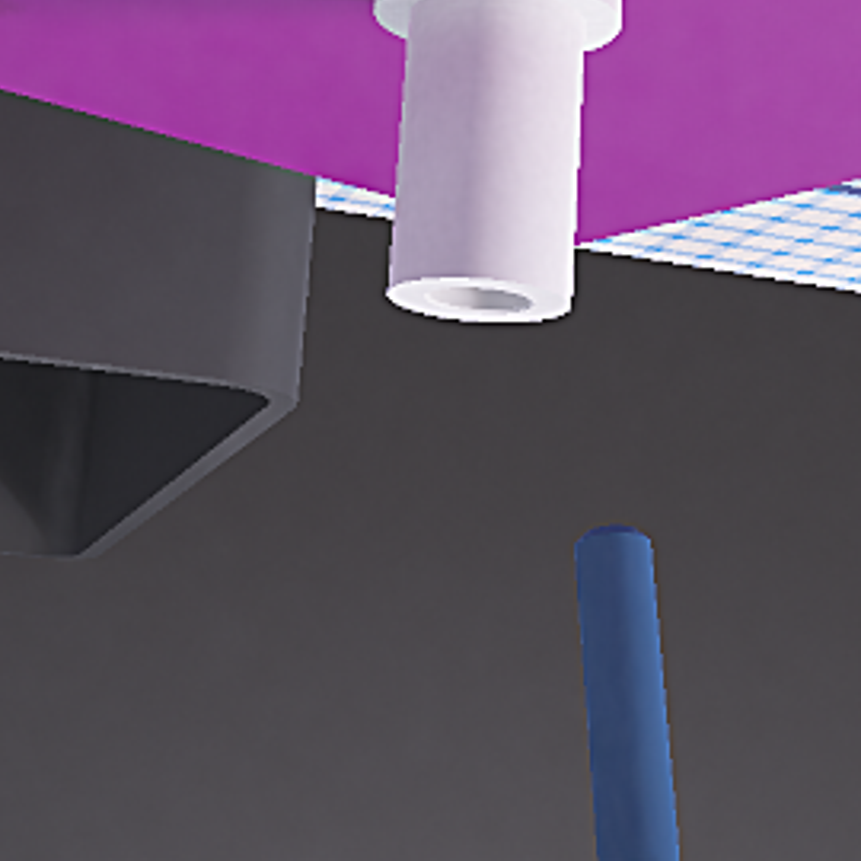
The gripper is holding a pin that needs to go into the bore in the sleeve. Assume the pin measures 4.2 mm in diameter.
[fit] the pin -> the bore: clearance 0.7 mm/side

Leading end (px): (611, 533)
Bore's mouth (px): (479, 300)
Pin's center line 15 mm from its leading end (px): (634, 816)
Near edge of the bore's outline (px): (478, 288)
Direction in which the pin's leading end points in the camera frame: [-0.04, -0.86, 0.52]
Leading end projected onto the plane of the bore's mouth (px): (619, 345)
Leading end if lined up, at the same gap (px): (466, 498)
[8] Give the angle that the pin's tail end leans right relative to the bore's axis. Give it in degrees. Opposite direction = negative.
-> 7
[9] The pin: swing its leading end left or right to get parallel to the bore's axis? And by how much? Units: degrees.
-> Right, 7°
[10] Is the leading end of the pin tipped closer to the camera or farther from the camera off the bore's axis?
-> Farther
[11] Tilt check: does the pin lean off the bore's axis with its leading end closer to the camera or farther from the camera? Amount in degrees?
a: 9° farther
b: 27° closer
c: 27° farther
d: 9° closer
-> a
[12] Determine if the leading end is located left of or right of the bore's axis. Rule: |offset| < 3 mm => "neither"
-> Right
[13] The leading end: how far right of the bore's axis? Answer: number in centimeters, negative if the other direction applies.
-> 0.78
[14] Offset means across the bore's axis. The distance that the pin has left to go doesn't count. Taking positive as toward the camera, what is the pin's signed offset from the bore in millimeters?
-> -8.8 mm
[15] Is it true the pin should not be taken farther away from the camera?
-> Yes
